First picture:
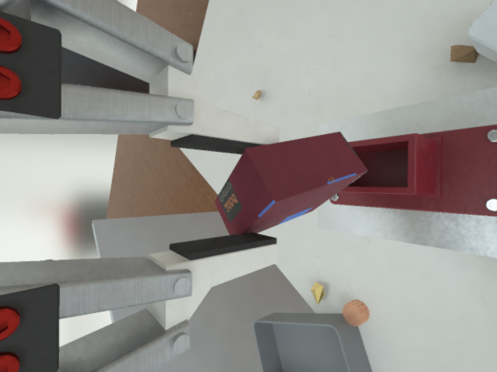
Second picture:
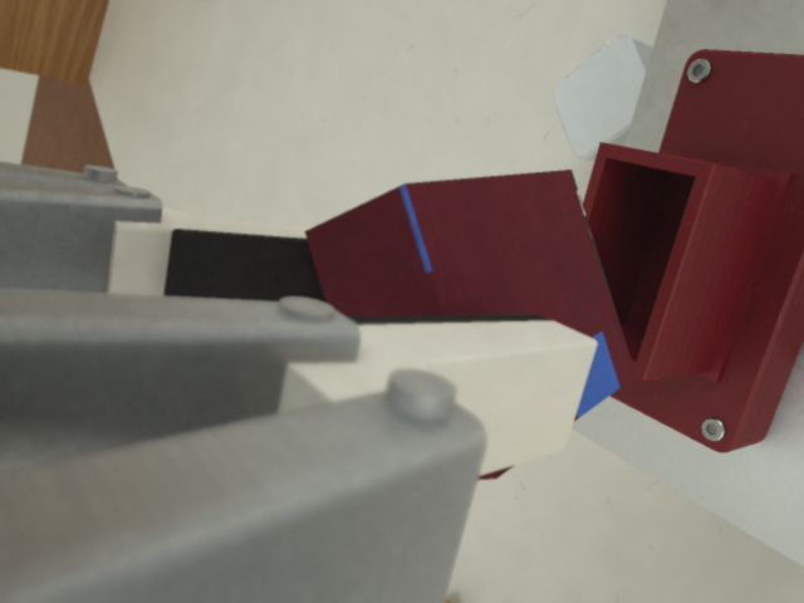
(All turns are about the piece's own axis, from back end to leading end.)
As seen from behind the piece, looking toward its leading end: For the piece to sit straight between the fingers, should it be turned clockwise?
Yes
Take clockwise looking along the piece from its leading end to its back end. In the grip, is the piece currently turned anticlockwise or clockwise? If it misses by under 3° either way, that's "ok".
Clockwise
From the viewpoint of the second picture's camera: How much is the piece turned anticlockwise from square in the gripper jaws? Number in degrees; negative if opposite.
31
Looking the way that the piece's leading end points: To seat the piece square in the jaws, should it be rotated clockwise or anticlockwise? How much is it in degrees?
Clockwise, 31°
